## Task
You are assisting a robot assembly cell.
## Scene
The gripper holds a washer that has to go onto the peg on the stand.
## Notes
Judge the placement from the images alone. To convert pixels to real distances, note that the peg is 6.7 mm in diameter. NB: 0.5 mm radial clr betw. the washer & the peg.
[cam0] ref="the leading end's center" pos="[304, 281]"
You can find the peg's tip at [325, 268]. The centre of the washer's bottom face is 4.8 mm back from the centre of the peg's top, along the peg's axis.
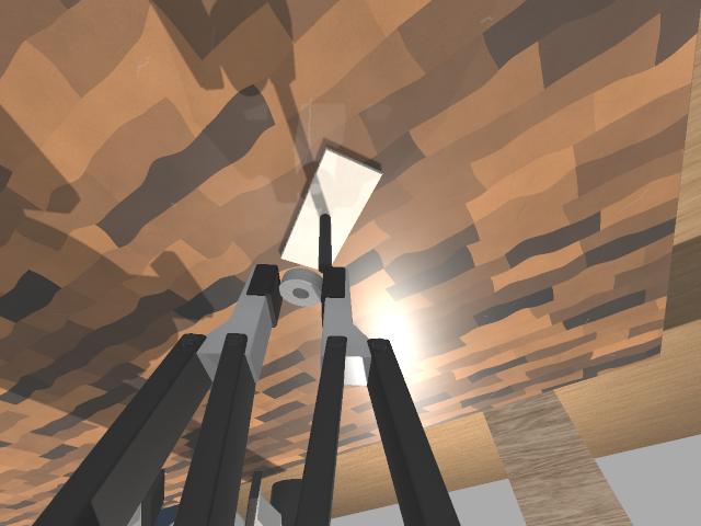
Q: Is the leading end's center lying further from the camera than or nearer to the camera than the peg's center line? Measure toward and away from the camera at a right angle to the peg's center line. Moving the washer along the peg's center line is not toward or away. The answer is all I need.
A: further
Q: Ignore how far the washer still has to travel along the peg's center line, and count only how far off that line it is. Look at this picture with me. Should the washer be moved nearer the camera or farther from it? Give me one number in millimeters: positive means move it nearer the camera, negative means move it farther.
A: +4.6 mm
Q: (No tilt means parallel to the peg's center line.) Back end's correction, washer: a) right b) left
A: a
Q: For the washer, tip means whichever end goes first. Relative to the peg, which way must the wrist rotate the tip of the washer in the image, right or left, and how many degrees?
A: Left, 9 degrees
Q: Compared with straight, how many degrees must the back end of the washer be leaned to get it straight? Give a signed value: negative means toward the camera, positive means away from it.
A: -8°
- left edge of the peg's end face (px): [318, 268]
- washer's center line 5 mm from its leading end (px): [301, 290]
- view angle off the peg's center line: 42°
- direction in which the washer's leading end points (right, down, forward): [0.11, -0.73, 0.68]
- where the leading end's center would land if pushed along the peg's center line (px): [304, 274]
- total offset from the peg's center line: 10.7 mm
